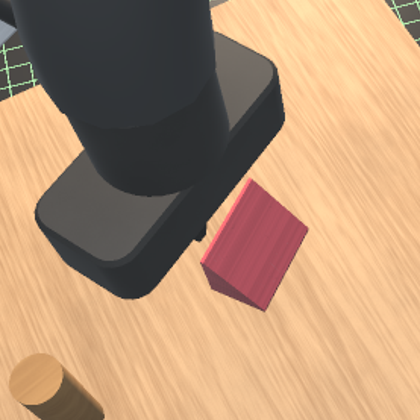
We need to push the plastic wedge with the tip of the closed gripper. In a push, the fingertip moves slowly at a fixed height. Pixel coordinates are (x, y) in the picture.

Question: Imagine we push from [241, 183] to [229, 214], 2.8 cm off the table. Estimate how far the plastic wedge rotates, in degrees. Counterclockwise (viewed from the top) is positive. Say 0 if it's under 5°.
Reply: 0
